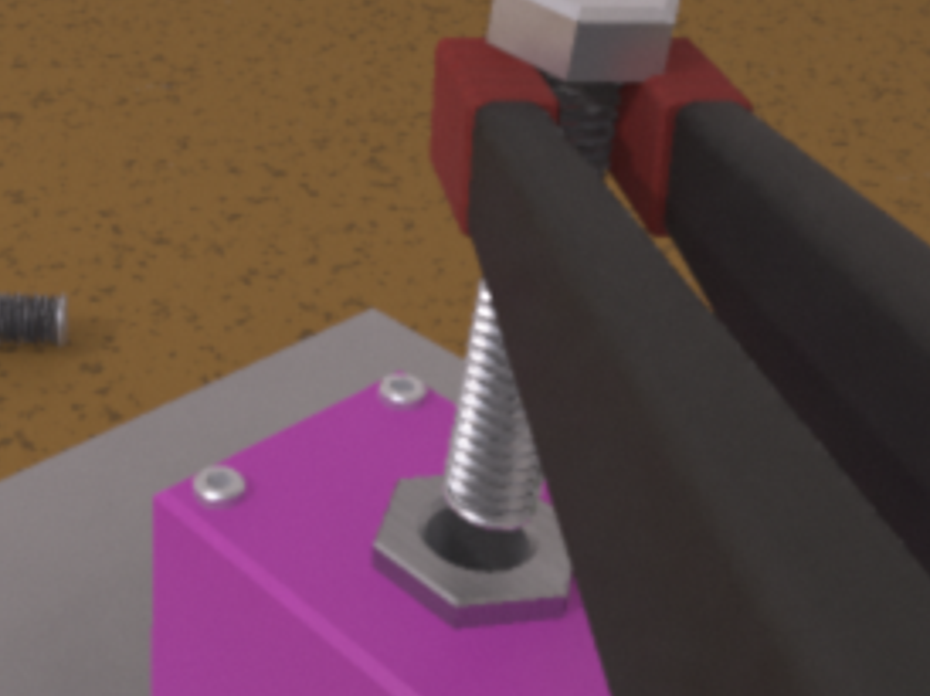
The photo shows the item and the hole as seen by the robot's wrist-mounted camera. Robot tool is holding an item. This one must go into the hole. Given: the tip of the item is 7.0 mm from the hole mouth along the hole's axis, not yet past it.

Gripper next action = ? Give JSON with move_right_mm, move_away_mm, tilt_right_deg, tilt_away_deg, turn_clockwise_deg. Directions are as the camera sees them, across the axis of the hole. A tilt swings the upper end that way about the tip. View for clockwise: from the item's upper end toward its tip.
{"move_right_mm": -0.9, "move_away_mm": 3.6, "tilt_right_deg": -5, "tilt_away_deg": 3, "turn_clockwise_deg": 0}
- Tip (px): (489, 498)
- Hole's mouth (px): (477, 531)
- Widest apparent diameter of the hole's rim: 106 px
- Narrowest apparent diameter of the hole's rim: 66 px
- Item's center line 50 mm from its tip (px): (573, 68)
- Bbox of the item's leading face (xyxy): [443, 467, 535, 531]
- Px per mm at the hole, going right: 9.6
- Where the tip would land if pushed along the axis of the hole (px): (484, 554)
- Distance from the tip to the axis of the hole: 3.7 mm
